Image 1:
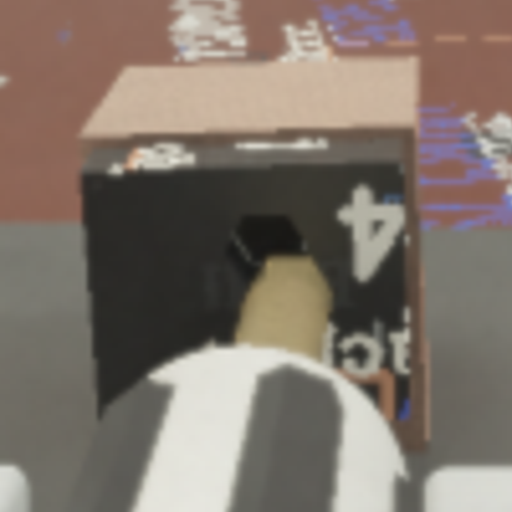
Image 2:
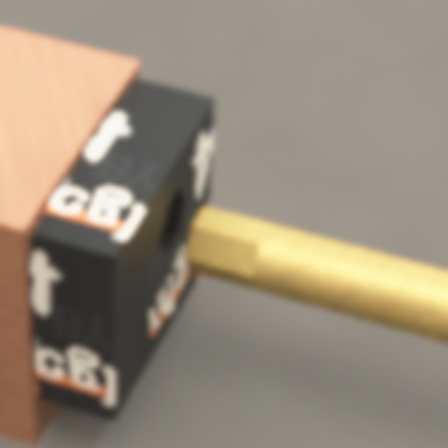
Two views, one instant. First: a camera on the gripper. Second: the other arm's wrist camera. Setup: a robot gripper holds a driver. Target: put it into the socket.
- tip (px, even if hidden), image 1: (290, 291)
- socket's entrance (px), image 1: (267, 251)
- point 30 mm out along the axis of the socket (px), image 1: (246, 331)
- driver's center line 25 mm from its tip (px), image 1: (276, 361)
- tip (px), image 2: (193, 238)
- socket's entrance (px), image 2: (172, 222)
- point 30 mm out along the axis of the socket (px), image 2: (392, 282)
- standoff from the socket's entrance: 2 mm
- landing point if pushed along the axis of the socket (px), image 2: (177, 234)
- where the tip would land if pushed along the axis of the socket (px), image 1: (291, 285)
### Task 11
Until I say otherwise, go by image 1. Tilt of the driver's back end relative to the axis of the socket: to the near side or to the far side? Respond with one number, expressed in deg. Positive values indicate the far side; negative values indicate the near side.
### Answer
0
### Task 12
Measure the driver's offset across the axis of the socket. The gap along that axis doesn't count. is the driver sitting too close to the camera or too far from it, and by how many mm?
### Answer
too far from the camera, 3 mm
